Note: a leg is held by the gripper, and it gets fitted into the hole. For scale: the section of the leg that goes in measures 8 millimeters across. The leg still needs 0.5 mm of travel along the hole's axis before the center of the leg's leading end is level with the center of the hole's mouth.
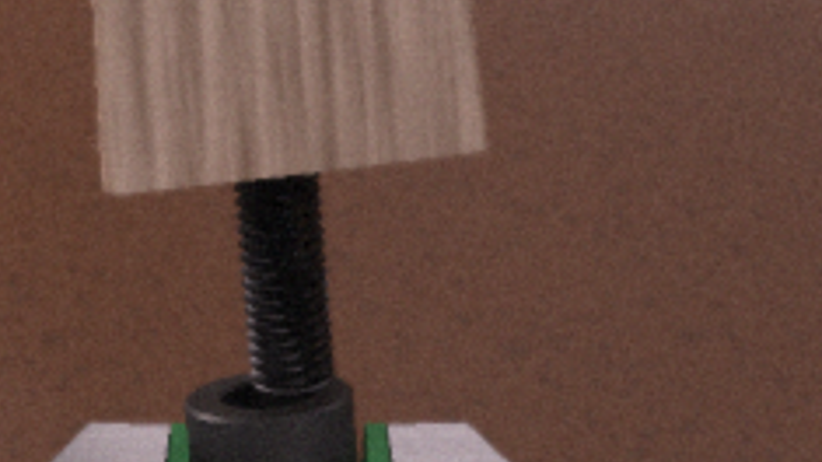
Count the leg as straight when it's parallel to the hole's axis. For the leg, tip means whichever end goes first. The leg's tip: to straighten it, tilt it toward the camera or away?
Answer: Toward, by 6°.

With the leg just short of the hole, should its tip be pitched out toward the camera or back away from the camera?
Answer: Out toward the camera

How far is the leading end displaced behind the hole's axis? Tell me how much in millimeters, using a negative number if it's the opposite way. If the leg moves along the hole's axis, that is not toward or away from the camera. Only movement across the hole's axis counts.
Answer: +1

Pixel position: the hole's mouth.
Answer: (267,392)

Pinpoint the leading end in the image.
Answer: (293,381)

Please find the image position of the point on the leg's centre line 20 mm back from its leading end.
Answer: (275,171)

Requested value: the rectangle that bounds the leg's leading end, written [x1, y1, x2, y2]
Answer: [252, 365, 334, 397]

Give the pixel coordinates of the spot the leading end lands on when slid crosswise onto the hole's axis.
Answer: (267,387)

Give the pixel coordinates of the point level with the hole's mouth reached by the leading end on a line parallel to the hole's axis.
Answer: (293,386)

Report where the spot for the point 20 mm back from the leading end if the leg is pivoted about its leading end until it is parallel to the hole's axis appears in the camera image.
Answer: (275,167)
